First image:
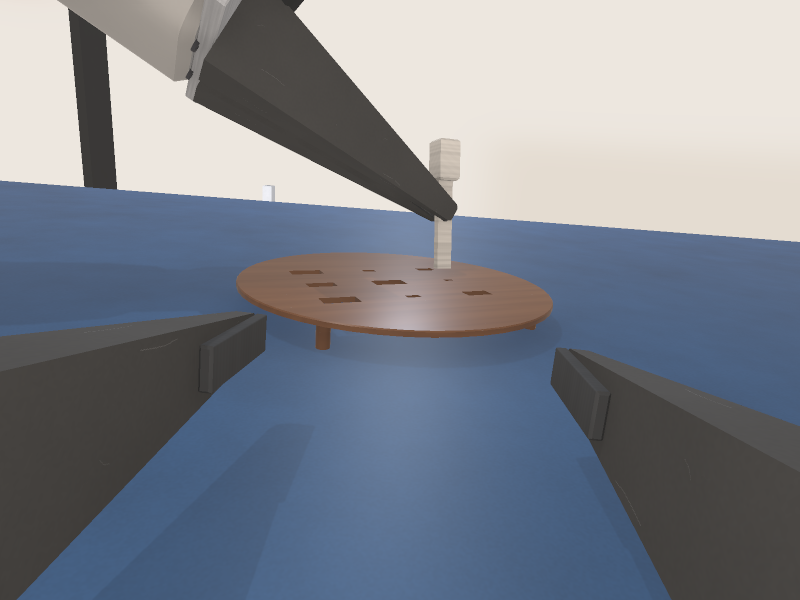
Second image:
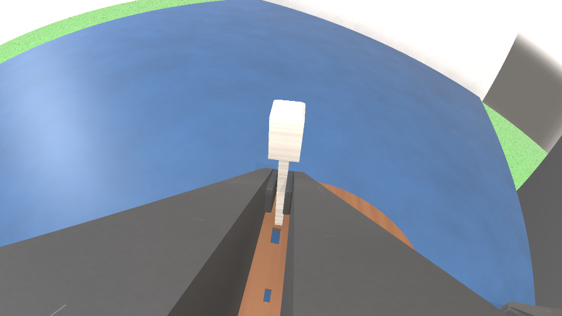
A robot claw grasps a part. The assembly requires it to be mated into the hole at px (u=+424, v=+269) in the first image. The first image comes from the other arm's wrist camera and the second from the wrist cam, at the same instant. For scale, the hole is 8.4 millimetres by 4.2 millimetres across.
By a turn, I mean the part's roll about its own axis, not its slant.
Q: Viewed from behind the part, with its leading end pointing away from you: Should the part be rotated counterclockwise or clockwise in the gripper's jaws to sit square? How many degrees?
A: 0°
